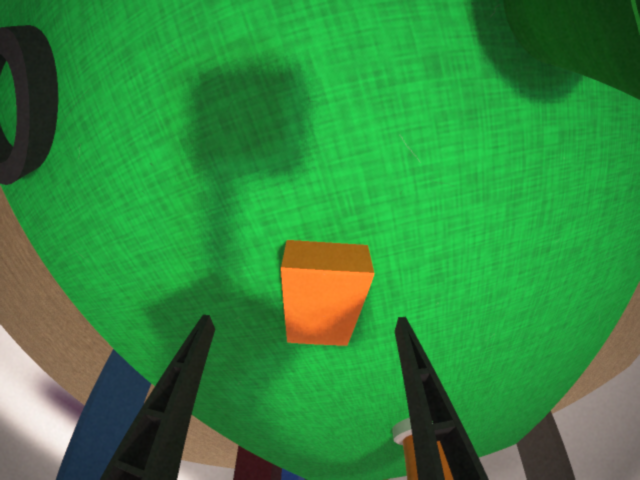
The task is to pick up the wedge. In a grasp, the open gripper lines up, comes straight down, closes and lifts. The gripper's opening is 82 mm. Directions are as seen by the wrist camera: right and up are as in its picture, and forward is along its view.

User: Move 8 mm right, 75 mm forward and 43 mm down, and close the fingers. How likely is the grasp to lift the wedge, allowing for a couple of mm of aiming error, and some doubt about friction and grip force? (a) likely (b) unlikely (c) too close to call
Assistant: b

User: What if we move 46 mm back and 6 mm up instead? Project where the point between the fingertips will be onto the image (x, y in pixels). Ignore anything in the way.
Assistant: [291, 356]

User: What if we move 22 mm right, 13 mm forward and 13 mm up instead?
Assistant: [350, 291]

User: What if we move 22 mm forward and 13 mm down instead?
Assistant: [305, 337]

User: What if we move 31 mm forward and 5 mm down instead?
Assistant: [305, 318]

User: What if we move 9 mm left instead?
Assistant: [280, 326]

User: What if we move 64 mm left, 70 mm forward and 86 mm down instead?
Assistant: [228, 398]

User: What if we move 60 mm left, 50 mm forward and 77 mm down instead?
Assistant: [223, 402]

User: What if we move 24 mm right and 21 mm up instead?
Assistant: [359, 277]
